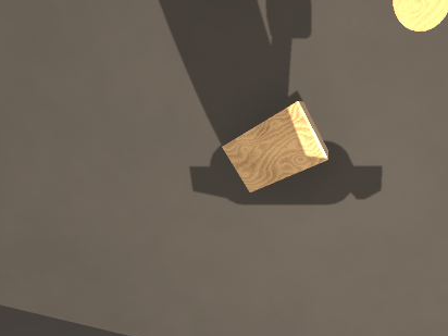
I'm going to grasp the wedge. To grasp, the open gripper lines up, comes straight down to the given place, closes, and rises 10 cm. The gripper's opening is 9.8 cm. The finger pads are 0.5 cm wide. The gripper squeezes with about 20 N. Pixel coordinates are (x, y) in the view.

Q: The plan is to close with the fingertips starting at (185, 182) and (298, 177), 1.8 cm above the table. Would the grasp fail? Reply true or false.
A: true
